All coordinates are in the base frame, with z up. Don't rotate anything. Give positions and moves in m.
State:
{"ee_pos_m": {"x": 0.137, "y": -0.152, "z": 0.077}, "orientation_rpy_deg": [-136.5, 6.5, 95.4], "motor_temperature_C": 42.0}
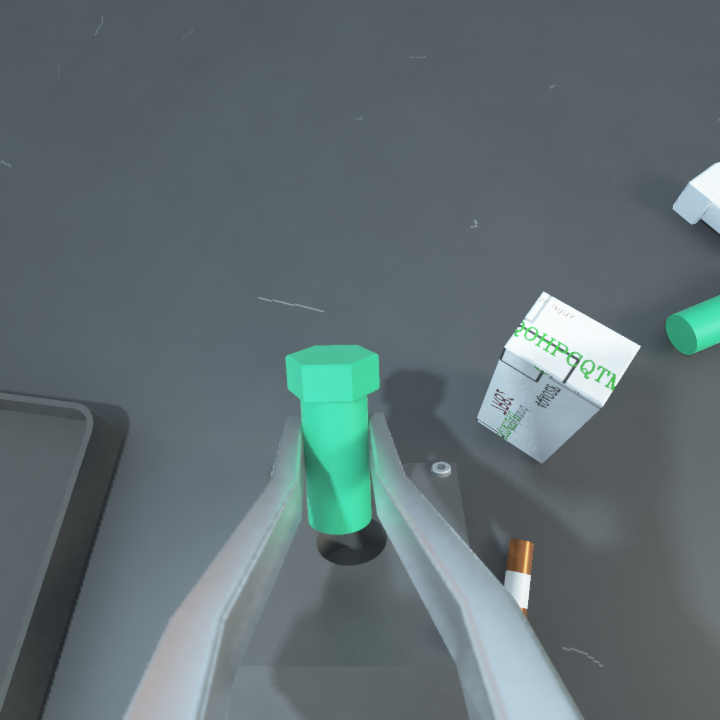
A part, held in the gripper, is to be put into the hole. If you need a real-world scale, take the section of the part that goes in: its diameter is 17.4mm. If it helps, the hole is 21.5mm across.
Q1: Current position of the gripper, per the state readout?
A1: {"x": 0.137, "y": -0.152, "z": 0.077}
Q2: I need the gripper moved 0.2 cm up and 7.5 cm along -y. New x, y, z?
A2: {"x": 0.137, "y": -0.227, "z": 0.079}
